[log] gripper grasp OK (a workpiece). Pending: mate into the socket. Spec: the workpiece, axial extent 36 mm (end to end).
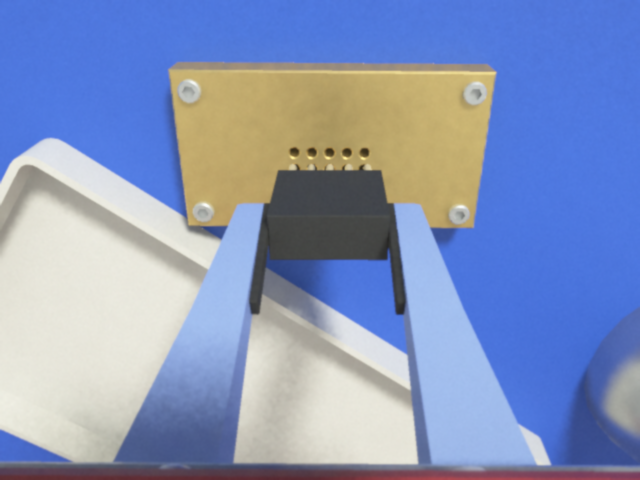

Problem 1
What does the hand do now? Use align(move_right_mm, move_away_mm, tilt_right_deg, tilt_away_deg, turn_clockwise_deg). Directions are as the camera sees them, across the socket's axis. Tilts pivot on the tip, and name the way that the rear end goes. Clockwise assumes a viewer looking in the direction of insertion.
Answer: align(-0.3, -0.2, 0, 0, 1)
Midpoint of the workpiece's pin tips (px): (330, 176)
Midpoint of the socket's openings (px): (329, 161)
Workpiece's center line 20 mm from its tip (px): (329, 207)
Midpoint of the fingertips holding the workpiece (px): (328, 209)
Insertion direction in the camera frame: [0.01, -0.48, 0.87]
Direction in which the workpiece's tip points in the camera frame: [0.01, -0.48, 0.87]
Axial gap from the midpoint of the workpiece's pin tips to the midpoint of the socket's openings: 10.9 mm
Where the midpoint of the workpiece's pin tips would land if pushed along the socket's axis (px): (330, 162)
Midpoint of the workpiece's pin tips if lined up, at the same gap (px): (329, 175)
